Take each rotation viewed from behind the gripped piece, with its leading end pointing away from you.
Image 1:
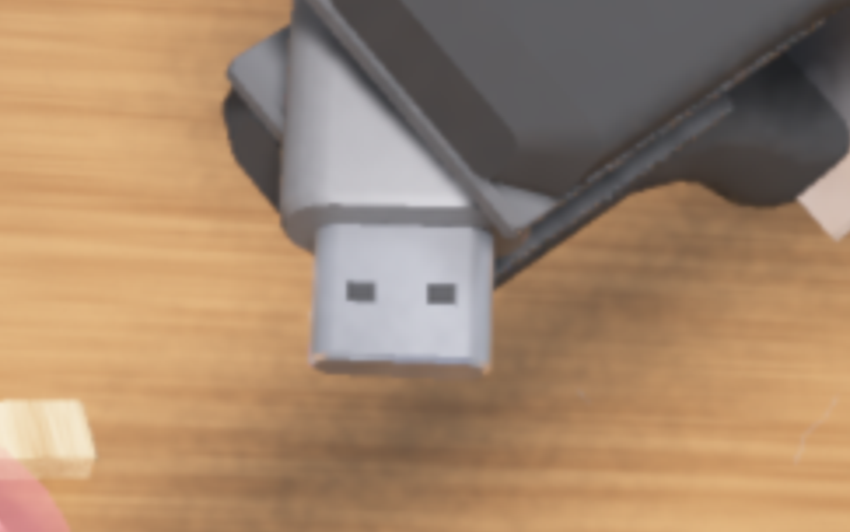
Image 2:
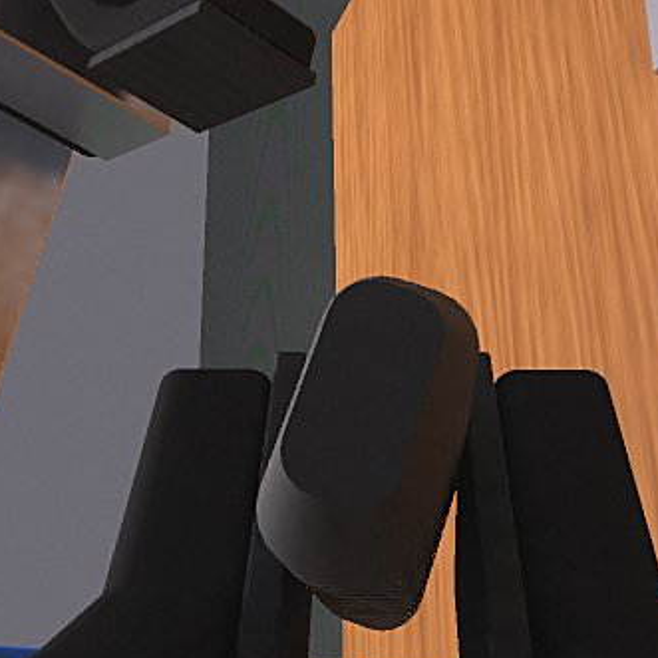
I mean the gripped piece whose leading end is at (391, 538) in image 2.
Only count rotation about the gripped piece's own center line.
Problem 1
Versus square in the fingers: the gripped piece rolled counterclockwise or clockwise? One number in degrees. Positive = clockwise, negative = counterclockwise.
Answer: 19
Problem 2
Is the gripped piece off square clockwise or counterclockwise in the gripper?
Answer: clockwise
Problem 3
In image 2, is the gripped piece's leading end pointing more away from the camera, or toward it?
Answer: away
